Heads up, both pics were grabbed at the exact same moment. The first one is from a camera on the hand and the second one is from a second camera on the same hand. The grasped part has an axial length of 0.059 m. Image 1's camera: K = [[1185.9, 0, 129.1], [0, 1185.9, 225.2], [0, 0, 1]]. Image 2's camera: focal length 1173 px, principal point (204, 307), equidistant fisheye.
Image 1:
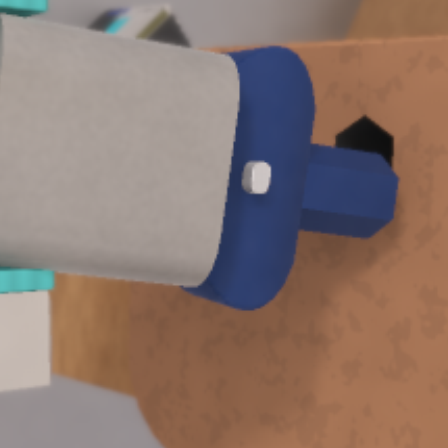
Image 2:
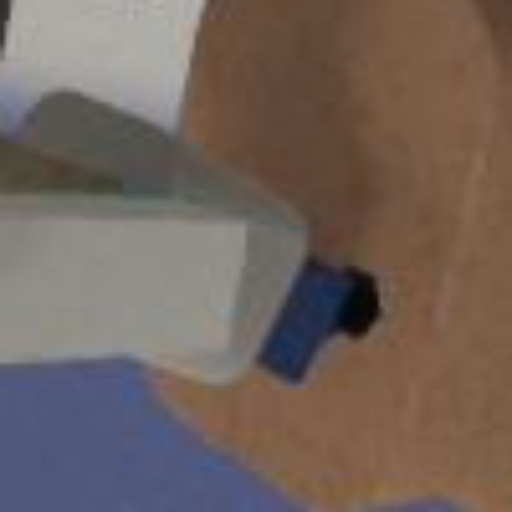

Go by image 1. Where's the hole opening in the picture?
(363, 157)

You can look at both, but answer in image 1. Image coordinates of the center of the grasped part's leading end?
(376, 197)

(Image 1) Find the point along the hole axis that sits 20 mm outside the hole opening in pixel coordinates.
(210, 155)

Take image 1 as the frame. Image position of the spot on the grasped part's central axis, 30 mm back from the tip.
(68, 152)

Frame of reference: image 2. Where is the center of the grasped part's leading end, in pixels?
(310, 320)

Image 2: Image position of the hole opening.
(353, 302)

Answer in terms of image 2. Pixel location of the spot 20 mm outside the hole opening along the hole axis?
(205, 306)

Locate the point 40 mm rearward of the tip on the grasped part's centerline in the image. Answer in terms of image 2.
(52, 200)

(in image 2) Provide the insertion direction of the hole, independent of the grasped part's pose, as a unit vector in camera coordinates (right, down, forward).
[0.77, -0.02, 0.64]

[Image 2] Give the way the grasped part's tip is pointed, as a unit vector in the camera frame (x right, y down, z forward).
[0.58, 0.25, 0.77]

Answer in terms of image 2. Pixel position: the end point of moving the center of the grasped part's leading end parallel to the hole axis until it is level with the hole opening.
(323, 320)

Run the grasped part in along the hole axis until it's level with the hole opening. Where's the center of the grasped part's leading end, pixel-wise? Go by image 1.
(389, 196)

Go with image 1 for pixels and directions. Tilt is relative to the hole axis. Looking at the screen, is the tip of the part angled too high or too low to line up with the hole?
Too low

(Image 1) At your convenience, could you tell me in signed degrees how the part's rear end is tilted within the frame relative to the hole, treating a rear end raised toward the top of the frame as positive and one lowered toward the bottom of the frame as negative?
+7°

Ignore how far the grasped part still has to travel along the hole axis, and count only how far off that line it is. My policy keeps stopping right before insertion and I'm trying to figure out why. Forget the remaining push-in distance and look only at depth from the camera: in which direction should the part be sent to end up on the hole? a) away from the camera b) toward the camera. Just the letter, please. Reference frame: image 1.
a

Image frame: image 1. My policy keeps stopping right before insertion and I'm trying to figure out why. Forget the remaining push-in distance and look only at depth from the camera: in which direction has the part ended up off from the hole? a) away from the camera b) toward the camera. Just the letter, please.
b

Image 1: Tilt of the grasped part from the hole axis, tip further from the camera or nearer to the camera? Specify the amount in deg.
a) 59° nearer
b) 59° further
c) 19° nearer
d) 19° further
c
